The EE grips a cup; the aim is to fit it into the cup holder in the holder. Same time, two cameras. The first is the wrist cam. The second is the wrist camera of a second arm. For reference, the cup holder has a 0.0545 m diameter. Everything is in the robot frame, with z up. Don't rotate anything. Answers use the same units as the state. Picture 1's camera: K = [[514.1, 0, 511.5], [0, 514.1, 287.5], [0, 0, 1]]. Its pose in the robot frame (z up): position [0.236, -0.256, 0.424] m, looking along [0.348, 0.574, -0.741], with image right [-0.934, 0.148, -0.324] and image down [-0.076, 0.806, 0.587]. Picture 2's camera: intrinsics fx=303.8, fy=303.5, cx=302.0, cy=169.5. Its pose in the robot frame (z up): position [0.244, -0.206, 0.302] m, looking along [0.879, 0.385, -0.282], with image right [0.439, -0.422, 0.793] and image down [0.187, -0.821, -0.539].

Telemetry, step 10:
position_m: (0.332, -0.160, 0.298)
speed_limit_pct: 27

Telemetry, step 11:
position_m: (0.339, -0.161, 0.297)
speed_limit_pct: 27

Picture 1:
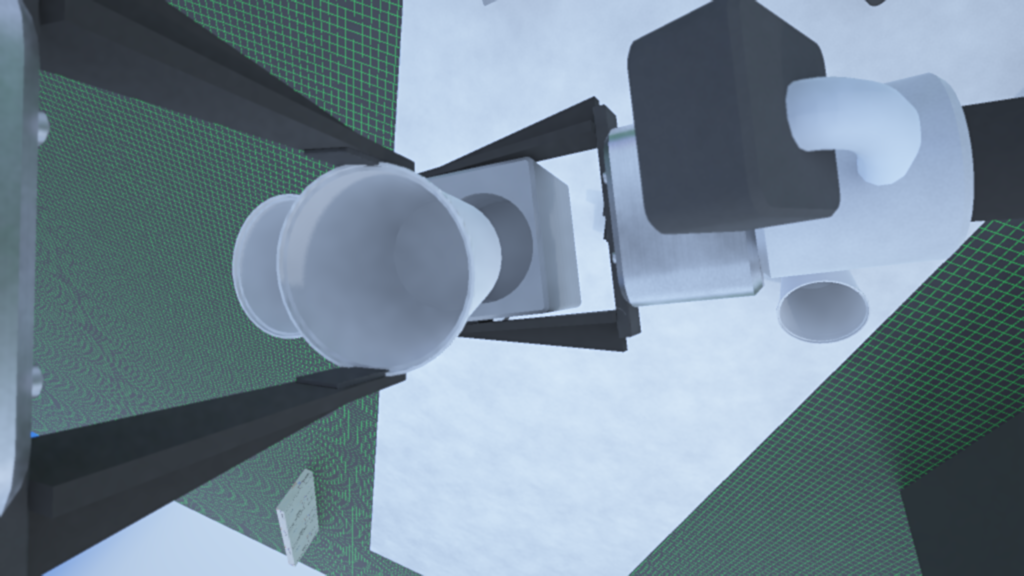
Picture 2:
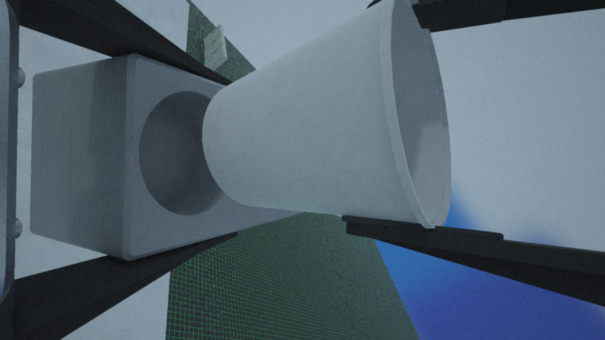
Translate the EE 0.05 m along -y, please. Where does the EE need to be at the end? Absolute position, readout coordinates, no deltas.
(0.339, -0.211, 0.297)

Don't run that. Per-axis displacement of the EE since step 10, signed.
(0.007, -0.001, -0.001)

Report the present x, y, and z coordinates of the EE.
(0.339, -0.161, 0.297)

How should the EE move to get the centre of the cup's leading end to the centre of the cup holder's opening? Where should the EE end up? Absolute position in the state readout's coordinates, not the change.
(0.334, -0.150, 0.272)
